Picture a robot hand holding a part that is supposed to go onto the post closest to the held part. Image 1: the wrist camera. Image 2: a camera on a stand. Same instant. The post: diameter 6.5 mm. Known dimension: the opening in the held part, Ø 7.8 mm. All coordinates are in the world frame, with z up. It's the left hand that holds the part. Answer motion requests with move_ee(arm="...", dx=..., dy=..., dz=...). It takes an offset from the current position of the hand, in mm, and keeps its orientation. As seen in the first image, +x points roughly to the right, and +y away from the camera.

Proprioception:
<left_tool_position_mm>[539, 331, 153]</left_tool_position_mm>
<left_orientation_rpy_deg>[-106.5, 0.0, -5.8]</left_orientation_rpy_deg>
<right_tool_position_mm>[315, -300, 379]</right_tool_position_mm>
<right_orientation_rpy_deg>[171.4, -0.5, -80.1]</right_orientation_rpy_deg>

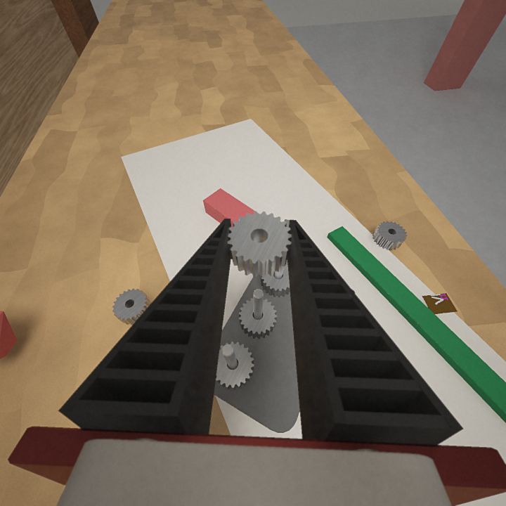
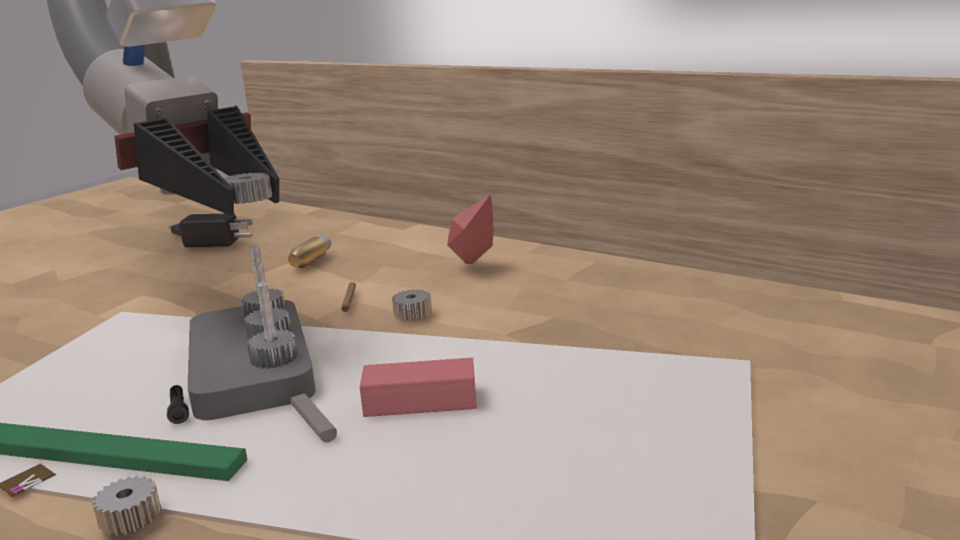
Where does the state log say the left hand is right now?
[539, 331, 153]
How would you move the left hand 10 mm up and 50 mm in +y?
move_ee(arm="left", dx=0, dy=50, dz=10)
